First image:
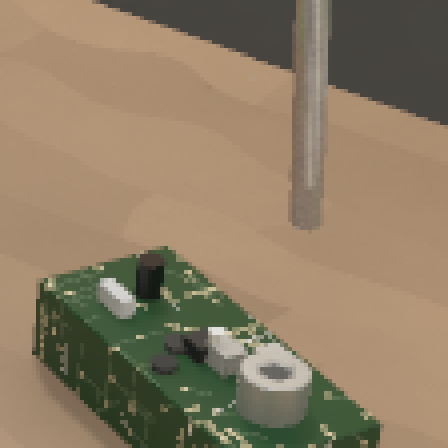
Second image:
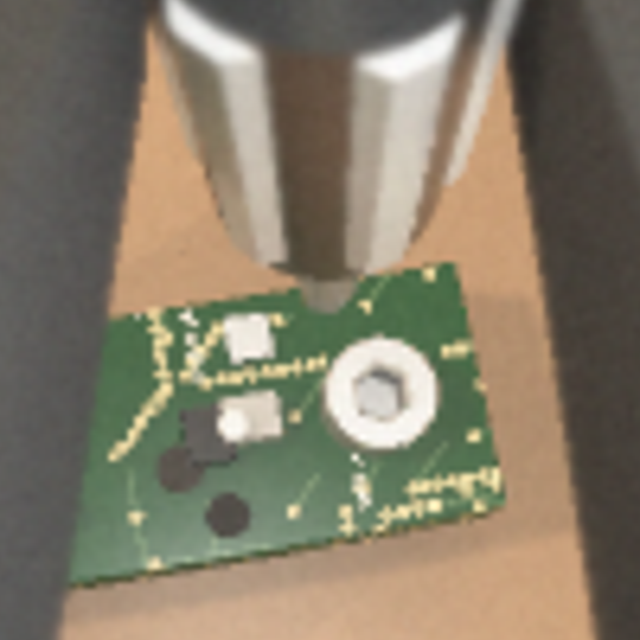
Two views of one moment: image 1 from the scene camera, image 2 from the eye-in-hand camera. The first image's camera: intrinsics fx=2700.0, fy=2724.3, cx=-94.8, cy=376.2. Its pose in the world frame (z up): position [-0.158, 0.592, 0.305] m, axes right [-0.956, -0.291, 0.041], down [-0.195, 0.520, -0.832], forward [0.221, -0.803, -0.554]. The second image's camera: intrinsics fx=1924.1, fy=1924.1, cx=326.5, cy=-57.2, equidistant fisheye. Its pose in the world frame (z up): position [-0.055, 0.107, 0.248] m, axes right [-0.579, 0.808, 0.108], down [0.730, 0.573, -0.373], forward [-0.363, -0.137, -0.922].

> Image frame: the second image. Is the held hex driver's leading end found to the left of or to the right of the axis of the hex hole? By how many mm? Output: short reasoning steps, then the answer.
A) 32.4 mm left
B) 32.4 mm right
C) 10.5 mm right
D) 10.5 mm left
Leading end at (326, 288), hex hole at (382, 392)
Gap along the axis ≈ 27.8 mm
Pushed straight in, it lands at (303, 330)
Its miss has a component of 78.4 px to the left
Scale that way ≈ 7.47 px/mm
Offset = 78.4 / 7.47 = 10.5 mm
Final answer: D
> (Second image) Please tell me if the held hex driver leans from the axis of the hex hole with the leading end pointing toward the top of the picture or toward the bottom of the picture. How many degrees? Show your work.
Leading end at (326, 288)
50 mm back along its center line: (326, 207)
If it were straight, that would be at (383, 181)
The difference has a component of 26.9 px toward the bottom of the picture
At about 10.22 px/mm, that's 26.9 / 10.22 = 2.6 mm
Its top leans asin(2.6 / 50) = 3° that way, so its leading end points toward the top of the picture
Final answer: Up, 3°
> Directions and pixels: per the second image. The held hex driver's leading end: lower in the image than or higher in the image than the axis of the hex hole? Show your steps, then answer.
Leading end at (326, 288), hex hole at (382, 392)
Gap along the axis ≈ 27.8 mm
Pushed straight in, it lands at (303, 330)
Its miss has a component of 60.9 px toward the top of the picture
Scale that way ≈ 7.35 px/mm
Offset = 60.9 / 7.35 = 8.3 mm
Final answer: Higher
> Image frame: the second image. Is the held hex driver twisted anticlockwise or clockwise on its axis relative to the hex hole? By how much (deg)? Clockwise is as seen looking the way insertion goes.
Can't tell exactly from this view: probably between 12° clockwise and 18° anticlockwise. I'd look again from closer, or from another side.
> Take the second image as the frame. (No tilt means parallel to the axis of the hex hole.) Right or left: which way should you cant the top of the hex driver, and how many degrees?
Right, 6 degrees
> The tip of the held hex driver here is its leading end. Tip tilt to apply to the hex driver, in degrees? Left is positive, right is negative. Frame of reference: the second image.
+6°
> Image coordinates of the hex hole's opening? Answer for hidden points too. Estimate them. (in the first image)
(275, 370)
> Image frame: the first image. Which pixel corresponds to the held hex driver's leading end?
(305, 225)
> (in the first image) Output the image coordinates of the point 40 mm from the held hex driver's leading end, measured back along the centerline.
(311, 44)
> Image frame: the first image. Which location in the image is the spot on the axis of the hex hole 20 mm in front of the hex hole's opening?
(287, 288)
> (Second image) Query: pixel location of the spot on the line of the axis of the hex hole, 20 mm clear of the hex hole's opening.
(404, 368)
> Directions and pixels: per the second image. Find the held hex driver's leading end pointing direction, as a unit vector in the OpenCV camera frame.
[0.00, 0.33, 0.95]
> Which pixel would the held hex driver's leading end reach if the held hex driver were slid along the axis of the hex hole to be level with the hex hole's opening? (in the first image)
(289, 338)
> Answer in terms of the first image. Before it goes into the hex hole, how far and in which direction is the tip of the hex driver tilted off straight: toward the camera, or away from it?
4° toward the camera
